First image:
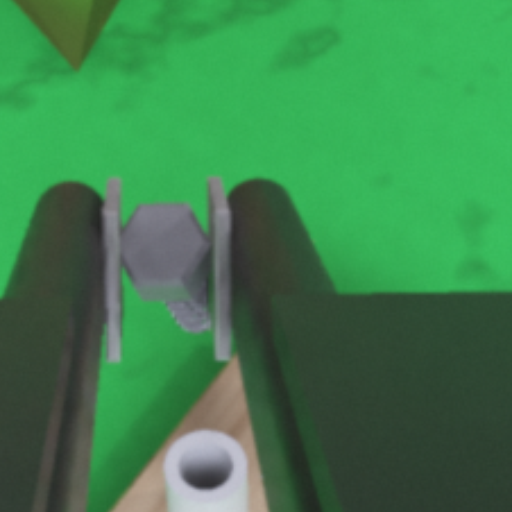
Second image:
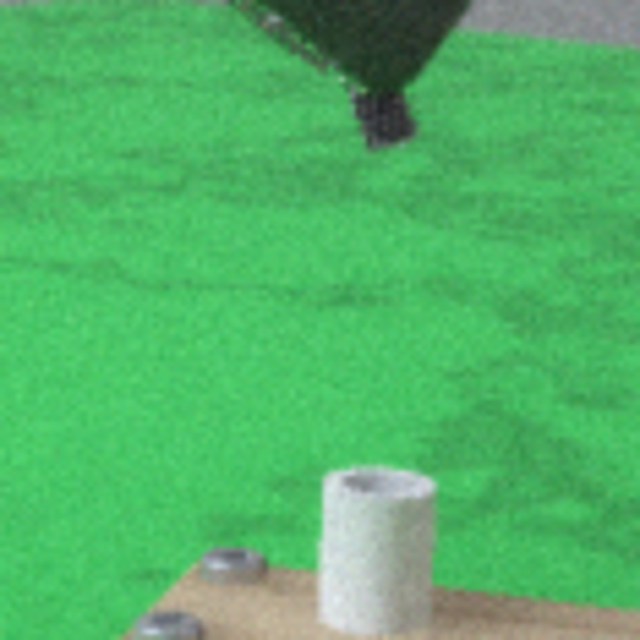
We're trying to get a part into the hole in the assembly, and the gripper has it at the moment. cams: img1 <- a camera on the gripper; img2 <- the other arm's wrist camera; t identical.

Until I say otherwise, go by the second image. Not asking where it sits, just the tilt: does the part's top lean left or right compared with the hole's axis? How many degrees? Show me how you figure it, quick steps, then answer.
Leading end at (393, 143)
10 mm back along its center line: (360, 46)
If it were straight, that would be at (396, 41)
The difference has a component of 36.1 px left
At about 10.2 px/mm, that's 36.1 / 10.2 = 3.5 mm
Its top leans asin(3.5 / 10) = 20° that way, so its leading end points right
Final answer: left, 20°

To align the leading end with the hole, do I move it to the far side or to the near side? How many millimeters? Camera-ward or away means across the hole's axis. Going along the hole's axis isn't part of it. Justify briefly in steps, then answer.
The second image: leading end at (393, 143), hole at (379, 483)
The first image: leading end at (197, 309), hole at (205, 466)
Let g be the gap along the axis, d the offset away from the second image's camera, and s the offset to the right in the second image
s ≈ 0.4 mm
In the second image it looks 32.5 mm out along the axis: 0.96 g + 0.27 d = 32.5
In the first image it looks 0.1 mm across the axis (right is positive): -0.92 d + 0.4 s = 0.1
Solving: g = 33.8 mm, d = 0.1 mm
Final answer: near side, 0.1 mm

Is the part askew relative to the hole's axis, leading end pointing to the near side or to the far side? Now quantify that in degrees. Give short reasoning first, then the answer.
If it were straight, the part would be seen about 81° from end-on
It's seen about 83° from end-on
Its top leans 83 - 81 = 2° to the far side, so its leading end points to the near side
Final answer: near side, 2°
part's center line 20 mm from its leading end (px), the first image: (165, 251)
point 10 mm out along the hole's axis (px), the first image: (203, 424)
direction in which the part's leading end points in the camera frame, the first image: [0.20, 0.43, 0.88]
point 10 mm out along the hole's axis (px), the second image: (382, 382)
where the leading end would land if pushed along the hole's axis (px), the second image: (383, 483)
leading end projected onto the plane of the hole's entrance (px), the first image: (206, 463)
